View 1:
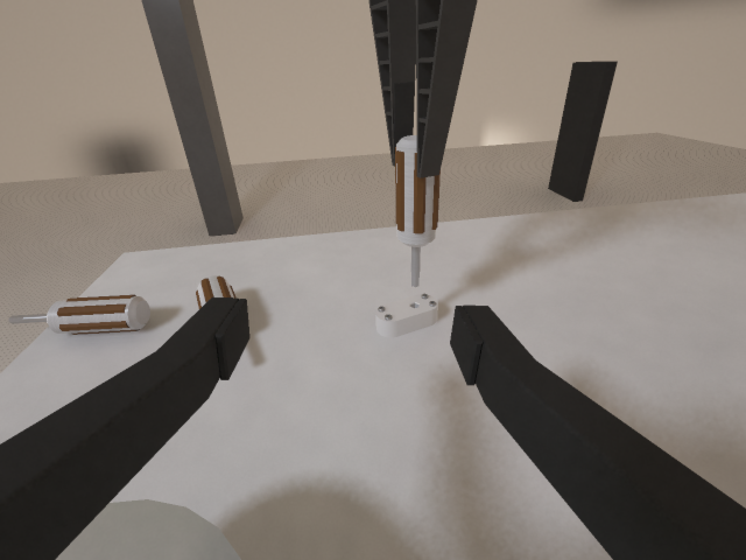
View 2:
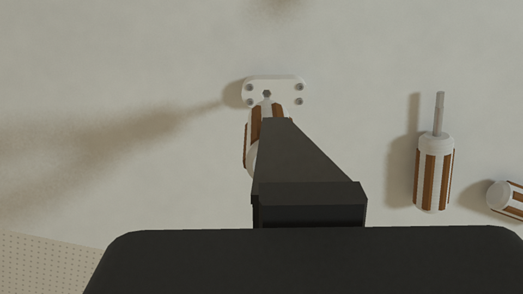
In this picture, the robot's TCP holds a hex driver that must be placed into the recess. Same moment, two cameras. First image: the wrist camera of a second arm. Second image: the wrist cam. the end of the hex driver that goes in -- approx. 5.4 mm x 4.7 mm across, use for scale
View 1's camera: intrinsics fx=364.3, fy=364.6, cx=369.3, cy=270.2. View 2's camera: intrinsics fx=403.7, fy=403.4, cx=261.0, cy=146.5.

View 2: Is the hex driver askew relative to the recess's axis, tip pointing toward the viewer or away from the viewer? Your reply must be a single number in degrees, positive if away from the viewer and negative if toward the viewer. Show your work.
Tip at (266, 101)
20 mm back along its center line: (267, 111)
If it were straight, that would be at (267, 111)
The difference has a component of 0.0 px toward the viewer
At about 1.71 px/mm, that's 0.0 / 1.71 = 0.0 mm
Its rear end leans asin(0.0 / 20) = 0° that way
Final answer: 0

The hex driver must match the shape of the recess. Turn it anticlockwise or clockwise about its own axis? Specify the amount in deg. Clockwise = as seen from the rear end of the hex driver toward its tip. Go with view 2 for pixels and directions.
Can't tell exactly from this view: probably between 16 degrees clockwise and 13 degrees anticlockwise. I'd look again from closer, or from another side.

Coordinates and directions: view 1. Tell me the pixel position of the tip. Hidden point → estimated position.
(415, 285)

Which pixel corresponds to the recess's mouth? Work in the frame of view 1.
(414, 305)

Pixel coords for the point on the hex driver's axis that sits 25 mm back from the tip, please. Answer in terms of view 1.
(415, 249)

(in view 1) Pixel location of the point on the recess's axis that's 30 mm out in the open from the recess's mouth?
(415, 264)

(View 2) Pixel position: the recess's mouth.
(266, 94)

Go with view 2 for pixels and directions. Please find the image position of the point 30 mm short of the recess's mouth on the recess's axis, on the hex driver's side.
(267, 109)

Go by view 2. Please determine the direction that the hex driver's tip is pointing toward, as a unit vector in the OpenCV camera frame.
[-0.01, -0.40, 0.91]

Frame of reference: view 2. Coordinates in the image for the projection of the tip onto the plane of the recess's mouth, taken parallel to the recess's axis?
(266, 93)

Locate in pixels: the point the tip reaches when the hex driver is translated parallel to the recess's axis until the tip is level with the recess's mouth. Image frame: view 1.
(414, 305)

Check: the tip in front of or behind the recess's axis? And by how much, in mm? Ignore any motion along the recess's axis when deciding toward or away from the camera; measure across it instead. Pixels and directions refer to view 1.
In front, 0.1 mm
